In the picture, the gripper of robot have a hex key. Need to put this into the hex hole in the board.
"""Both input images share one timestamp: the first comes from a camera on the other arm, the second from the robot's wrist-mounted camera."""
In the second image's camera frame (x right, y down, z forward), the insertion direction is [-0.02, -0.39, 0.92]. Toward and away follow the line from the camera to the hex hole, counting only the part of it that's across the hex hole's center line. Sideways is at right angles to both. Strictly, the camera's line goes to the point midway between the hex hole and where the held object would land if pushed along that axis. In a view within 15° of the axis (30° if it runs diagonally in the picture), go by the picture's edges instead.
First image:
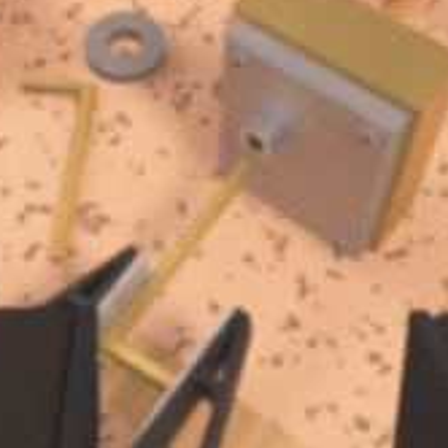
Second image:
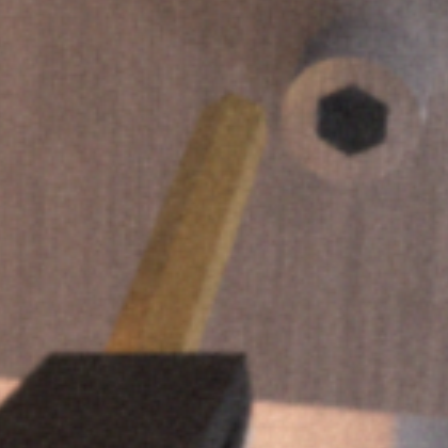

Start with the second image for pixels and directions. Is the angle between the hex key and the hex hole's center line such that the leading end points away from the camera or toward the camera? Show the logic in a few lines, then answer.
Leading end at (235, 121)
20 mm back along its center line: (173, 290)
If it were straight, that would be at (173, 274)
The difference has a component of 16.2 px away from the camera
At about 14.63 px/mm, that's 16.2 / 14.63 = 1.1 mm
Its tail end leans asin(1.1 / 20) = 3° that way, so its leading end points toward the camera
Answer: Toward
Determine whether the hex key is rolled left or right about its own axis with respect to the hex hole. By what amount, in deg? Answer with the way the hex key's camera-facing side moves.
6° left
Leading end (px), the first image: (247, 166)
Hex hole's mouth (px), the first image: (254, 142)
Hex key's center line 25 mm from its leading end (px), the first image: (187, 242)
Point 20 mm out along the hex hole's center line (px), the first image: (202, 201)
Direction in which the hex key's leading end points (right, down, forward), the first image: [0.58, -0.71, 0.40]
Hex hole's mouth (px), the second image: (351, 120)
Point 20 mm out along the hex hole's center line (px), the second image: (308, 270)
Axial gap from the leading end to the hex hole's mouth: 2.0 mm
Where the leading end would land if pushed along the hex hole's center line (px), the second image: (241, 107)
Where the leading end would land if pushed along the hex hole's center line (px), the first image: (252, 160)
